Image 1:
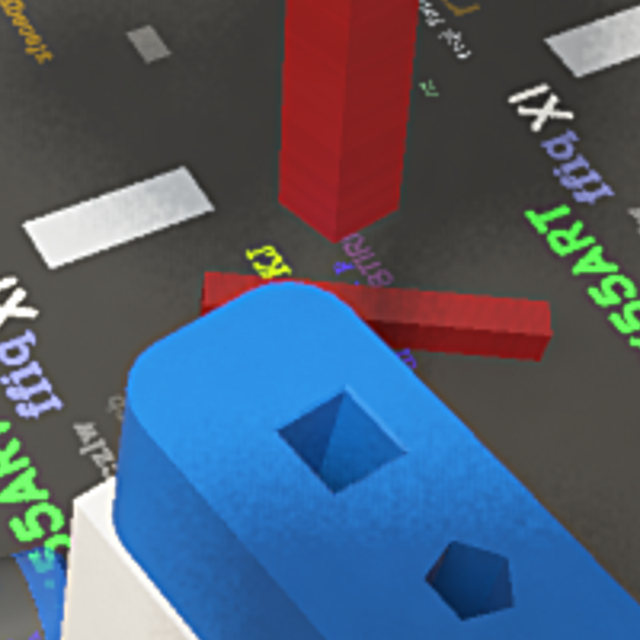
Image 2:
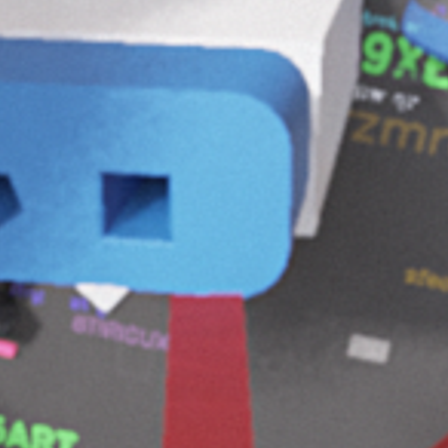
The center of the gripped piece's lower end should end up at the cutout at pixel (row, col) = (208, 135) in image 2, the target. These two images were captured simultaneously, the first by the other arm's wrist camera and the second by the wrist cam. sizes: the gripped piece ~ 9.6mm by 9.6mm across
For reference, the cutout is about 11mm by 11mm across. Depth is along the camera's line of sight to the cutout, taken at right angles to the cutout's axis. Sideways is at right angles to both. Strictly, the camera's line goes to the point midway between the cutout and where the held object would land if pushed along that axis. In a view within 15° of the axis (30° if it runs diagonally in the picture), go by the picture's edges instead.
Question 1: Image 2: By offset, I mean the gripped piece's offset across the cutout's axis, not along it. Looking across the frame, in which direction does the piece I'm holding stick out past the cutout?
To the right.

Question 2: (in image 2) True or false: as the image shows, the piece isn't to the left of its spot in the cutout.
True

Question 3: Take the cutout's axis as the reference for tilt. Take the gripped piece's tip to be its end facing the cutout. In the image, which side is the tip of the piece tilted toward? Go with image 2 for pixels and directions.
Left

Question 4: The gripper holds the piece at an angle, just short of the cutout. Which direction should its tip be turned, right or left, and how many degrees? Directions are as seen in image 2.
Right, 10 degrees
